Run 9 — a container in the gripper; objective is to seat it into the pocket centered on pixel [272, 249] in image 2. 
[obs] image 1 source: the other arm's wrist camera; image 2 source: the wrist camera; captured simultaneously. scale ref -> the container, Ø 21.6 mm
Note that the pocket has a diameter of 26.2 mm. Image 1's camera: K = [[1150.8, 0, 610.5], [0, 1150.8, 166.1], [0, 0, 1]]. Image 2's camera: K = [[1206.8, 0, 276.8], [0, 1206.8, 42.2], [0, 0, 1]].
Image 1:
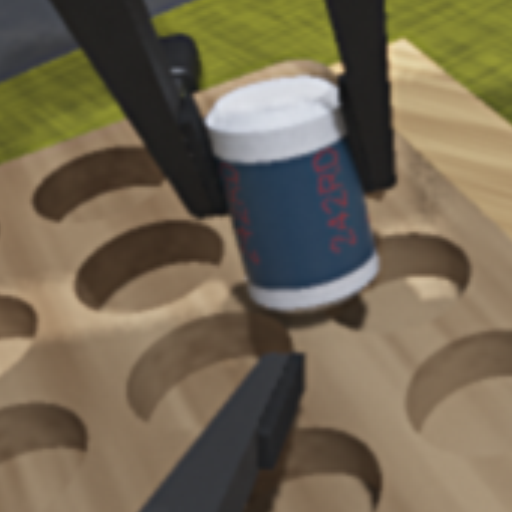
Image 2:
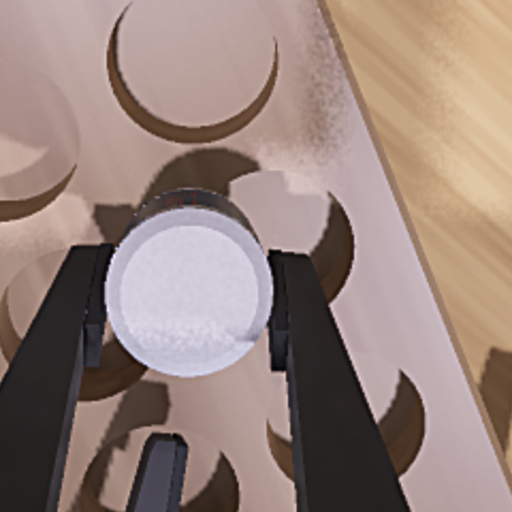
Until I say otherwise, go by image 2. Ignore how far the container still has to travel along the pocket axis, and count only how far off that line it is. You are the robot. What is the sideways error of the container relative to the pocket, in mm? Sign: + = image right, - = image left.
-13.0 mm
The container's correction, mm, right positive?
13.0 mm
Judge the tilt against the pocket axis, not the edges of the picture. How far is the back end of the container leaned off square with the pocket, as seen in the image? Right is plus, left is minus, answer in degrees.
1.6°
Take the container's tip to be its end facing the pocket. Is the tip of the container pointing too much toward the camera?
No
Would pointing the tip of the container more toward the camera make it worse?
No
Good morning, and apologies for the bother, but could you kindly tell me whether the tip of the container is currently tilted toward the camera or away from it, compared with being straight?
Away
